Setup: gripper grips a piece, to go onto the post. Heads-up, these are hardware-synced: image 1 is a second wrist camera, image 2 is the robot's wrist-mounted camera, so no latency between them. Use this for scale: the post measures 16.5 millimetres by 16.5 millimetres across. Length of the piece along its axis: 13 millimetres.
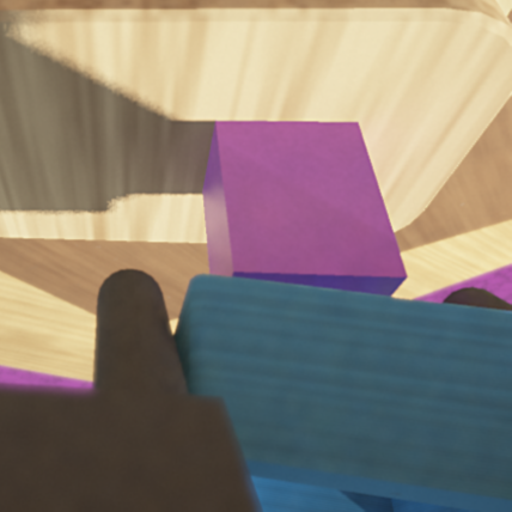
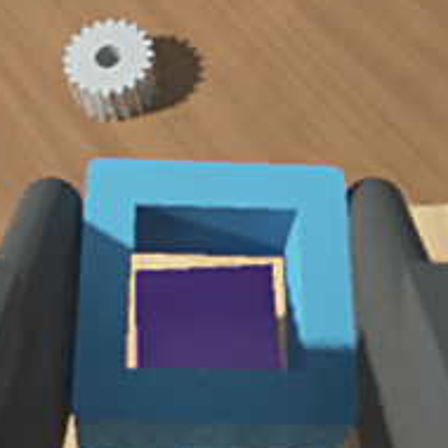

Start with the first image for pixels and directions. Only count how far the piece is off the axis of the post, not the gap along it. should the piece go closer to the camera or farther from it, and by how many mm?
farther from the camera, 1.2 mm

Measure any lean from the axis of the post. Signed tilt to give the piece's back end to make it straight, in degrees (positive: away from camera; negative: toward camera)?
+2°

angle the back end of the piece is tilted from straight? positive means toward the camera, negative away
+2°

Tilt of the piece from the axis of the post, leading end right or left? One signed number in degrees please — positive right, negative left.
4

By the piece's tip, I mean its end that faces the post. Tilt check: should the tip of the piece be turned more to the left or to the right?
left

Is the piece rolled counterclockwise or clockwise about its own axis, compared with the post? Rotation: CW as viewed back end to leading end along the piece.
clockwise

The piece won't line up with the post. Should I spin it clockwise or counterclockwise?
Spin it 3° counterclockwise.
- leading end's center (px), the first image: [312, 347]
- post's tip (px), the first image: [301, 306]
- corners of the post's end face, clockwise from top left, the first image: [233, 271], [408, 277], [357, 336], [214, 330]
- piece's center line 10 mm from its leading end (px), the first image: [326, 463]
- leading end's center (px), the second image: [207, 329]
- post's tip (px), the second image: [206, 333]
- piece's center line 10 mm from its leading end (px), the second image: [214, 296]
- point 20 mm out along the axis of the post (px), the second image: [206, 263]
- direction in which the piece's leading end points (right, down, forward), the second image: [-0.07, 0.54, 0.84]
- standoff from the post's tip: 4.6 mm
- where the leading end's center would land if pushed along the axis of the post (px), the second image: [207, 343]
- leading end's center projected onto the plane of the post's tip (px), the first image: [303, 302]
